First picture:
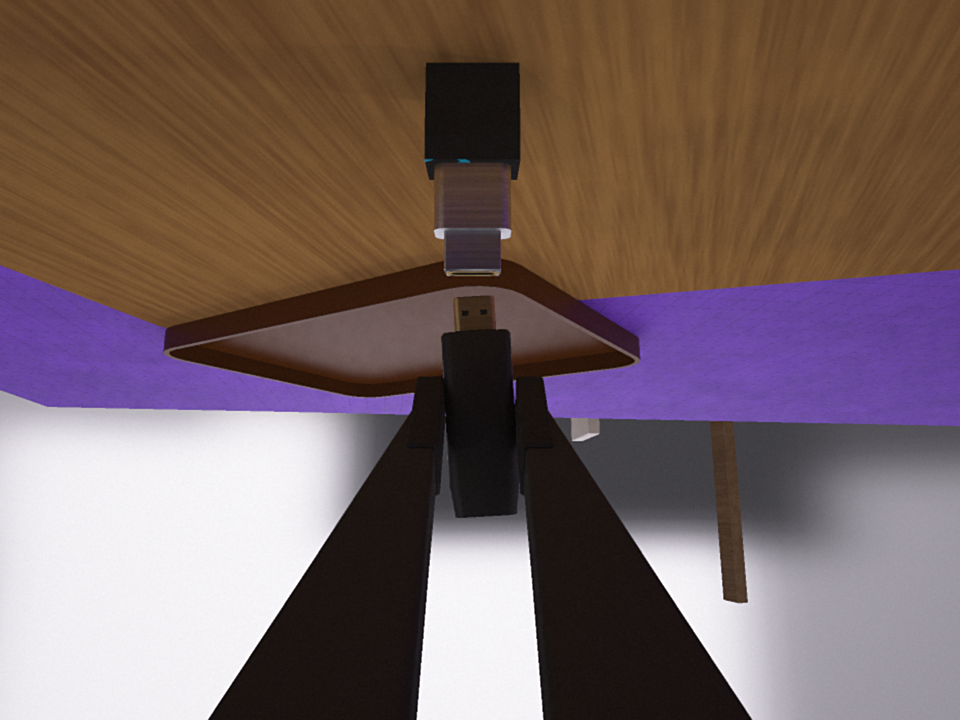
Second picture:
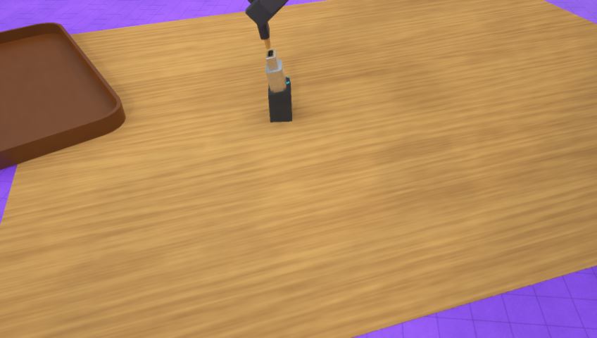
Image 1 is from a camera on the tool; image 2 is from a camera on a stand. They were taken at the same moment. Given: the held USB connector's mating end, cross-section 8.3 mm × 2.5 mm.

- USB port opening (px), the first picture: (472, 273)
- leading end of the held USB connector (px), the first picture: (473, 296)
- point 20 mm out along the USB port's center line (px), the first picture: (472, 373)
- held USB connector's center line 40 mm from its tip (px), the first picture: (485, 498)
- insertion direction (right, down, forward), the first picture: [0.00, -1.00, 0.06]
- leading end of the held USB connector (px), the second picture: (268, 45)
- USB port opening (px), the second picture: (270, 53)
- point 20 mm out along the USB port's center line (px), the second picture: (261, 19)
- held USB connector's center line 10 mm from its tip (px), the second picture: (264, 29)
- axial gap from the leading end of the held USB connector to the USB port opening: 5 mm
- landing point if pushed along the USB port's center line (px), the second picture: (270, 53)
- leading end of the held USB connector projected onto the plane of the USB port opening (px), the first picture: (473, 273)
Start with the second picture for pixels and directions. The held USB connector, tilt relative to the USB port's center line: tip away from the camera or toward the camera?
away
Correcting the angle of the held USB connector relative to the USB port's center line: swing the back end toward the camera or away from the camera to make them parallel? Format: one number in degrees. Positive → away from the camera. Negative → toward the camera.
3
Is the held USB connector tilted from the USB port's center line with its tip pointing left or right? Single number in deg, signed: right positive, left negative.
0
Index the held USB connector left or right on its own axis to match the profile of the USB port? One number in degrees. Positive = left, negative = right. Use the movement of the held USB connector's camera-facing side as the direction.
0
